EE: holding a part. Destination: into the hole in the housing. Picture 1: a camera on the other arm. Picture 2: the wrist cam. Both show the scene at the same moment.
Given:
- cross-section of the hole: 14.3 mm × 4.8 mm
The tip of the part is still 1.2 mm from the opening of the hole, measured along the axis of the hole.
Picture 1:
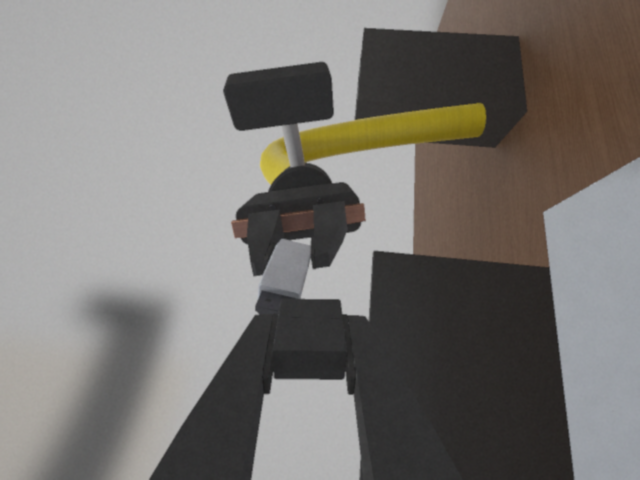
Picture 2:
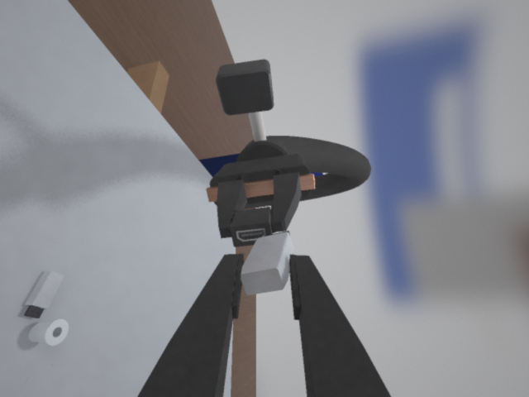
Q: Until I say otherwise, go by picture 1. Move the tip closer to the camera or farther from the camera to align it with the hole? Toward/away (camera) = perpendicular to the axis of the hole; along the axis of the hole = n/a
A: closer

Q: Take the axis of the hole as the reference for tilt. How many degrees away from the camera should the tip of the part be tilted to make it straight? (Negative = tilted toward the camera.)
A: -6°

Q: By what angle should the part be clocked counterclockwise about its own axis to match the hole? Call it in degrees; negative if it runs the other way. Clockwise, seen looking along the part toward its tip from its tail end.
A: -9

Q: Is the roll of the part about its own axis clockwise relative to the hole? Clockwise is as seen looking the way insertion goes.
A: no

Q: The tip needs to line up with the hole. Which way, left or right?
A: right

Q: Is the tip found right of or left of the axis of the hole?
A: left

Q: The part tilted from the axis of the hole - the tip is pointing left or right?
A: left

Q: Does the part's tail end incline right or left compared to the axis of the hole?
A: right
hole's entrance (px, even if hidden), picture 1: (310, 312)
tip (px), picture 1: (272, 314)
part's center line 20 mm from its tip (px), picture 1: (284, 279)
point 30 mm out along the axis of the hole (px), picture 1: (311, 268)
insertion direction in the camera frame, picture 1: [0.01, 0.46, -0.89]
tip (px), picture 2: (277, 236)
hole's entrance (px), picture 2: (251, 235)
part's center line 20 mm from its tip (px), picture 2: (271, 253)
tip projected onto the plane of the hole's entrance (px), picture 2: (277, 235)
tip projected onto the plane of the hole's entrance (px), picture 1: (272, 316)

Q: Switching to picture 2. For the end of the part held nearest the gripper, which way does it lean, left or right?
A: left

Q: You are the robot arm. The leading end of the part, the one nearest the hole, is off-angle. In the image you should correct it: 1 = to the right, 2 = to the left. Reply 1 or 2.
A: 2
